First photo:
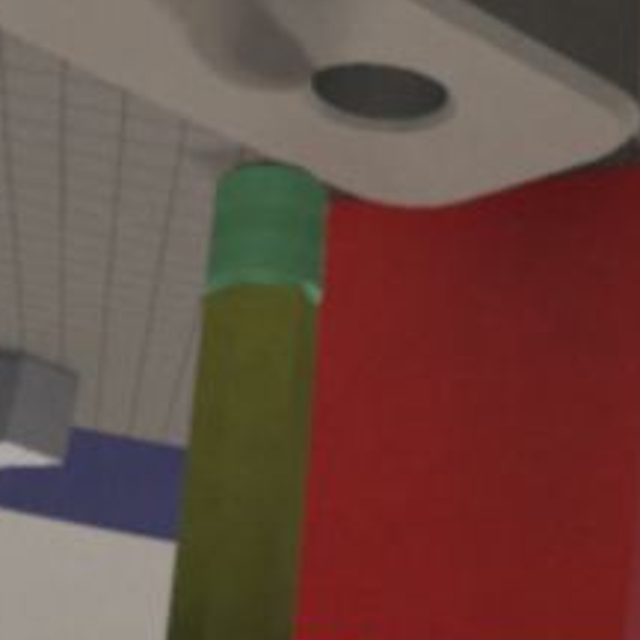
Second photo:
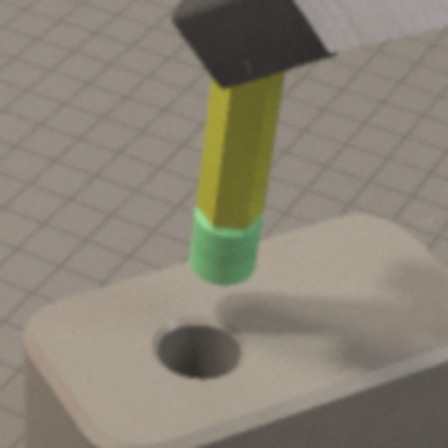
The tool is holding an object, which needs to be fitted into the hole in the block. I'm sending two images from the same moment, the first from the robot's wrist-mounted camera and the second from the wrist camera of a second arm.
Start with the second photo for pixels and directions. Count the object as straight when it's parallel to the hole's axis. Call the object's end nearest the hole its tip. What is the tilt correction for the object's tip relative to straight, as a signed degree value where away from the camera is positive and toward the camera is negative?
-5°

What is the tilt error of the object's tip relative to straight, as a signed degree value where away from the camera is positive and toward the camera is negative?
+5°

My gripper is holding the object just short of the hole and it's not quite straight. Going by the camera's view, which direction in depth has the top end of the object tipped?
Toward the camera

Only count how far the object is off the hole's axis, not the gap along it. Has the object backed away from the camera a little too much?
Yes

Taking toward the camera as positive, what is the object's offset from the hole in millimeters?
-8 mm

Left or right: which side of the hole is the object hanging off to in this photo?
right

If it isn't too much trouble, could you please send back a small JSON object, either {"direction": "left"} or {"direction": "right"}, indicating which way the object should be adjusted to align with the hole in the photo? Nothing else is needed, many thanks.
{"direction": "left"}

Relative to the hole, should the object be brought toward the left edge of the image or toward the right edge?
It should be brought toward the left edge.

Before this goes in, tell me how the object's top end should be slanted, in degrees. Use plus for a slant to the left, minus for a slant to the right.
+2°

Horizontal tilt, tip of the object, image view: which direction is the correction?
Right

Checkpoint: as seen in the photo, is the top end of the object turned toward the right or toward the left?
right
